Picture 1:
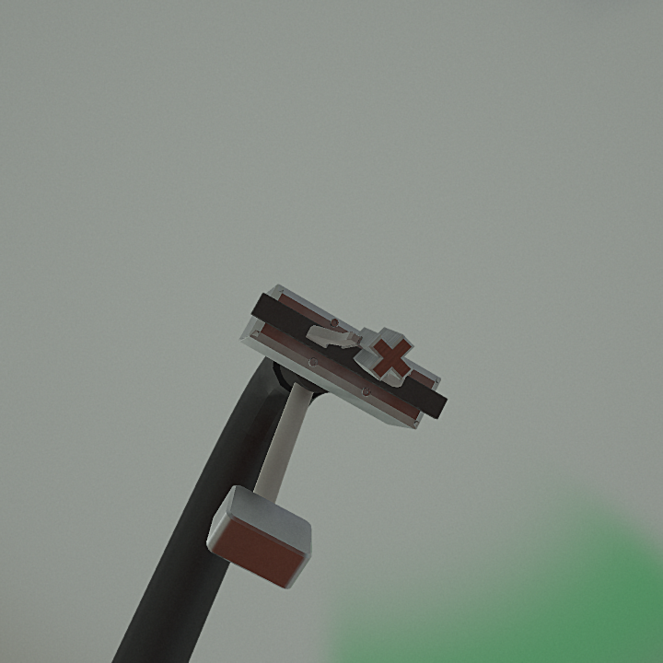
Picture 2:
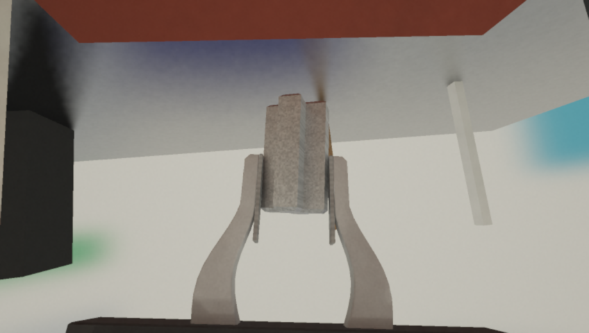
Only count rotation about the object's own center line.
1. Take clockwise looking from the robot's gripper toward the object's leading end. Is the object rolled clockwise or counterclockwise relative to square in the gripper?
Counterclockwise

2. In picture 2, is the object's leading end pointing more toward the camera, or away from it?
Away

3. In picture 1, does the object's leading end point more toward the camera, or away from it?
Toward
